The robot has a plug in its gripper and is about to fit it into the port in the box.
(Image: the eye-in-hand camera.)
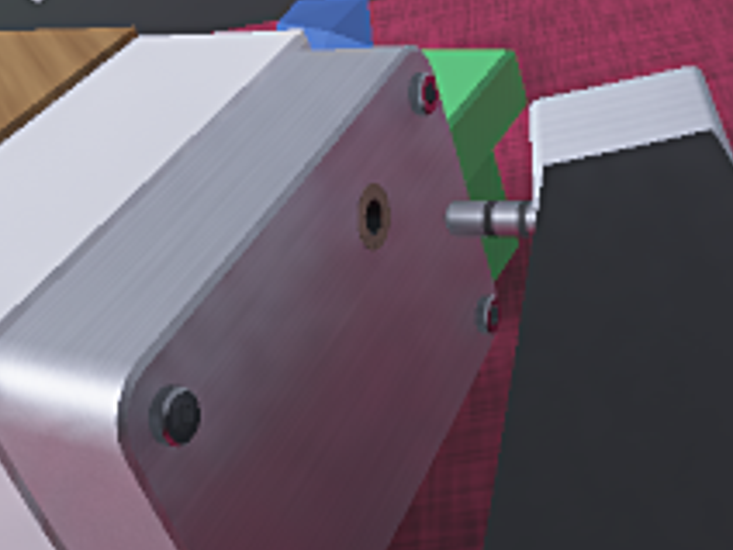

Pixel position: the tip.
[450, 218]
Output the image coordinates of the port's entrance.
[373, 216]
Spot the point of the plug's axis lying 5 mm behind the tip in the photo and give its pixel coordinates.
[497, 218]
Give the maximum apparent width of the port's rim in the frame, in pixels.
36 px
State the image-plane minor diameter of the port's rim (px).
18 px
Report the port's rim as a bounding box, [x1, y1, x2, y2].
[365, 198, 382, 234]
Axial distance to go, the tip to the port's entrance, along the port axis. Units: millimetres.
9 mm
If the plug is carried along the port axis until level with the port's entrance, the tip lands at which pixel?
[374, 217]
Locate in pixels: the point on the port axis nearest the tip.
[449, 218]
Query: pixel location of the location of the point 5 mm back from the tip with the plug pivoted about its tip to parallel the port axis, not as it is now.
[497, 218]
